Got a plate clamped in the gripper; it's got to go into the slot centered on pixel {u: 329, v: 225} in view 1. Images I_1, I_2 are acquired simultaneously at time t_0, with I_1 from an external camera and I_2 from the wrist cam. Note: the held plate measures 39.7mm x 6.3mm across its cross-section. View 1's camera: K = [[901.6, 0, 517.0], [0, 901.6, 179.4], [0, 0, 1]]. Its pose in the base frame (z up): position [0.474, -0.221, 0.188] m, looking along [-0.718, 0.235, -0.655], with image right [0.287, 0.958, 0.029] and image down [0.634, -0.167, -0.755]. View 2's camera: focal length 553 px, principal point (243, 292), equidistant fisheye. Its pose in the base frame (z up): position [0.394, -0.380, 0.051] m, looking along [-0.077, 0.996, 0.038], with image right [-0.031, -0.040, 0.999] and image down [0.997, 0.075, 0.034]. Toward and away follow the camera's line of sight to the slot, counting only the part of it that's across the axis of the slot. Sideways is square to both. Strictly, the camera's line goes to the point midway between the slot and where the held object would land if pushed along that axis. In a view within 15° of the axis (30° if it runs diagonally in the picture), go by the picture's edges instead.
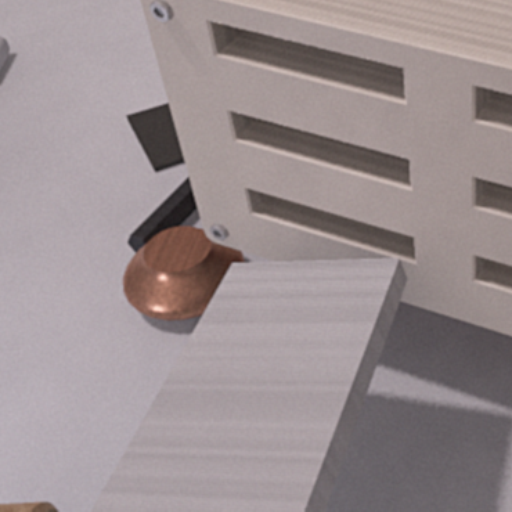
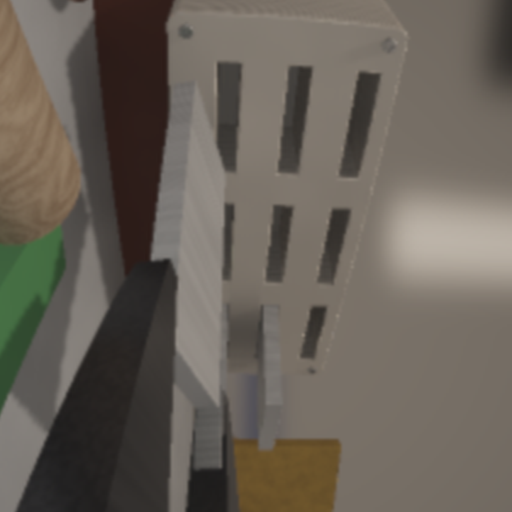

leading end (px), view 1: (318, 270)
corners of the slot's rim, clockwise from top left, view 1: (246, 189), (413, 238), (414, 262), (251, 213)
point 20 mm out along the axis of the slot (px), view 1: (279, 289)
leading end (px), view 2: (201, 131)
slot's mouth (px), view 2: (227, 120)
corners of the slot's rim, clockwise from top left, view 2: (217, 62), (241, 63), (235, 172), (214, 171)
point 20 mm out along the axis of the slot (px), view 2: (225, 155)
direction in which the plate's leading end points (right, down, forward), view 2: [0.00, -0.86, 0.51]
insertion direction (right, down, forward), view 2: [0.00, -0.75, 0.66]
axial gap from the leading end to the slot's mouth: 7 mm
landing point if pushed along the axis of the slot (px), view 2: (202, 120)
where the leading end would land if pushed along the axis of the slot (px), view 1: (333, 250)
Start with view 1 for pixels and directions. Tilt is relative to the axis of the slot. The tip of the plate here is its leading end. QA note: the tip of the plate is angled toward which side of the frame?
Left
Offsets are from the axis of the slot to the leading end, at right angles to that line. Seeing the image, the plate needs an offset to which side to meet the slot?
The left
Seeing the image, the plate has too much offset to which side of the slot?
The right
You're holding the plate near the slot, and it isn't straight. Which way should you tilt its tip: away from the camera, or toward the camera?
toward
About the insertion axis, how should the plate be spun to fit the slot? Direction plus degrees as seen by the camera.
CW 14°
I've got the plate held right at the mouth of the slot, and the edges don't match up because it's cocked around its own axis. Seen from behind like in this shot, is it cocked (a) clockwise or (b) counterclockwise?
b
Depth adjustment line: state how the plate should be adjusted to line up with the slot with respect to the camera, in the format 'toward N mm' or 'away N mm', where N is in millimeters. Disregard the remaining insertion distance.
toward 6 mm
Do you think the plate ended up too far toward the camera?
No
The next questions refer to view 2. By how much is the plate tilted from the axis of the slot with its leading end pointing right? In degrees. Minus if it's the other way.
-1
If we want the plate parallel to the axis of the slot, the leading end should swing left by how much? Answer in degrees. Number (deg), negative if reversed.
-1
